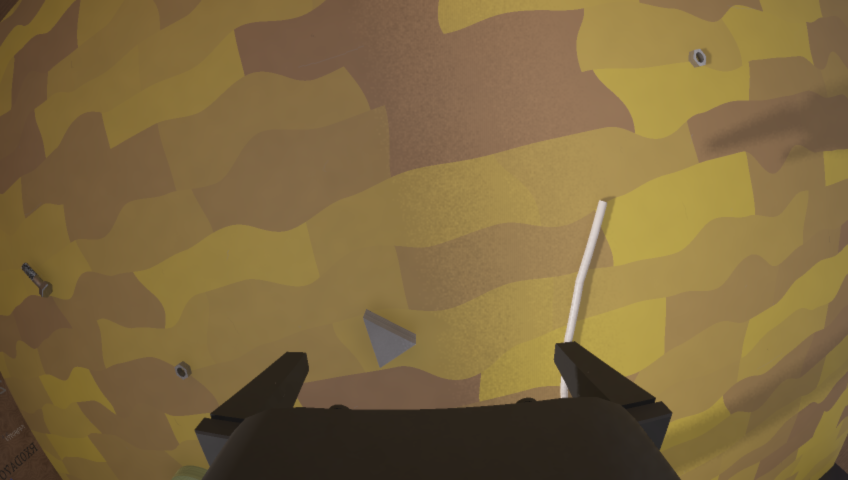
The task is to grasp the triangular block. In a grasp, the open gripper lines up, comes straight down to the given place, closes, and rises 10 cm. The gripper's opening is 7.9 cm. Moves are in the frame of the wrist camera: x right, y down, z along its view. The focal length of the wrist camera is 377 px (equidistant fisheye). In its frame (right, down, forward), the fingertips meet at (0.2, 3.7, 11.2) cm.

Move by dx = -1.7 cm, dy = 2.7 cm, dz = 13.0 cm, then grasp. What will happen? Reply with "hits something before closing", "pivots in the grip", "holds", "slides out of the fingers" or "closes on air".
holds

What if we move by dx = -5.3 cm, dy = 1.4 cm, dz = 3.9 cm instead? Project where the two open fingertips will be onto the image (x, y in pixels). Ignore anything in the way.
(227, 354) and (395, 359)

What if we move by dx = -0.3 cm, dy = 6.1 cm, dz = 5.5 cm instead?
(342, 438) and (501, 434)
